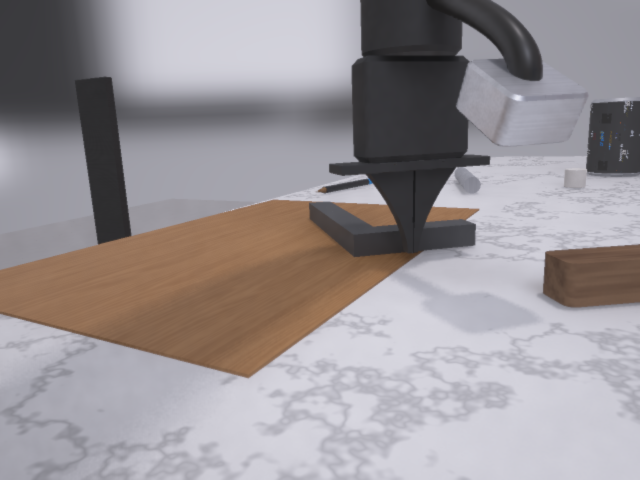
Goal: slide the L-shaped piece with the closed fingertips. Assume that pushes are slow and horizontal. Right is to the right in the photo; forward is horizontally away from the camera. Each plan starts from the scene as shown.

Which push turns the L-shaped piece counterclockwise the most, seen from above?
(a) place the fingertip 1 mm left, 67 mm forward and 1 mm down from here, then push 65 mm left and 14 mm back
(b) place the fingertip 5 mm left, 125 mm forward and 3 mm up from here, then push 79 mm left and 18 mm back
(b)

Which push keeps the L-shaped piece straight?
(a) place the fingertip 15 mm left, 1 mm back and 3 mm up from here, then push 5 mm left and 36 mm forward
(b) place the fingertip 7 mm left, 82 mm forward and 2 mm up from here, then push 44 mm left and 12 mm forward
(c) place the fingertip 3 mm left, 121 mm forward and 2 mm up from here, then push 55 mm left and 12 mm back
(a)

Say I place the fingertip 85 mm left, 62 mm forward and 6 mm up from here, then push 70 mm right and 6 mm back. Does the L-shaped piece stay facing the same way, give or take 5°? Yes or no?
No

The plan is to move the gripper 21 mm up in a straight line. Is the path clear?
Yes.

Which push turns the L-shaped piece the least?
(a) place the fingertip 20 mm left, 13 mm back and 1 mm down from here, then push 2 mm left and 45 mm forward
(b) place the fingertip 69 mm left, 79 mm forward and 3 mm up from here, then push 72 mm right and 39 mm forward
(a)

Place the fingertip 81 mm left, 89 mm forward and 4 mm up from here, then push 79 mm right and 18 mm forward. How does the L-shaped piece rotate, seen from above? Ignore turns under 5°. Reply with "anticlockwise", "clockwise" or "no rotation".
clockwise

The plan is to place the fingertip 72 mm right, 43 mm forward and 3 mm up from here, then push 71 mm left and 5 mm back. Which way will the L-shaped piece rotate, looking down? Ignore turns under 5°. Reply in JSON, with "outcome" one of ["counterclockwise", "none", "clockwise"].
{"outcome": "clockwise"}

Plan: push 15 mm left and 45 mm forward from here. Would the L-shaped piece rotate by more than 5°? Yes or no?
No

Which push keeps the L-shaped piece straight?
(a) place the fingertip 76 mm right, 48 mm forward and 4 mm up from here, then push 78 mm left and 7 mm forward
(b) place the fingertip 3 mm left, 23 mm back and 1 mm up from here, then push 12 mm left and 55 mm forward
(b)
